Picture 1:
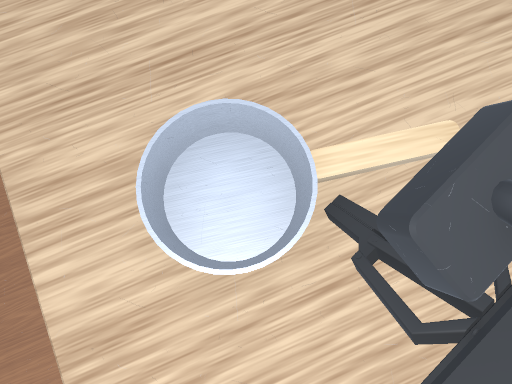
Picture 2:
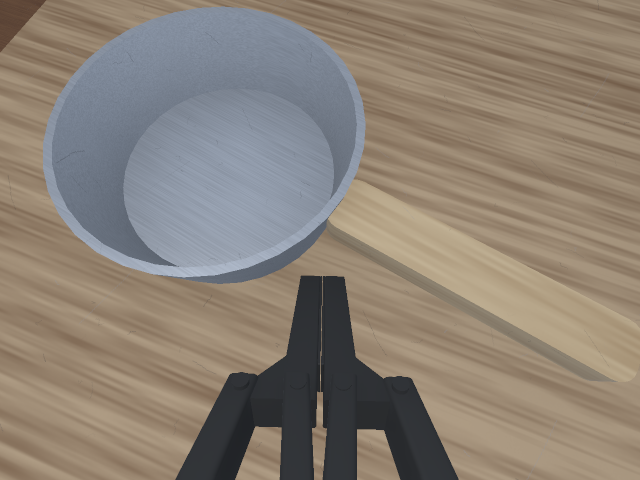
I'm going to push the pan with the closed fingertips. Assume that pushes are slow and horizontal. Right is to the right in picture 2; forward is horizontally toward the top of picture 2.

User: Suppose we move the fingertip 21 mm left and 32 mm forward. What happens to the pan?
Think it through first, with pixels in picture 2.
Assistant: The push goes from (322, 289) to (272, 213).
In picture 2, it goes mostly up.
The center of mass is at (239, 168). Projected to the push's height, it's at (234, 155).
The push's line passes through the center of mass.
Pushing up, through the center of mass, slides it with almost no turn.
Answer: It slides along with almost no turn.
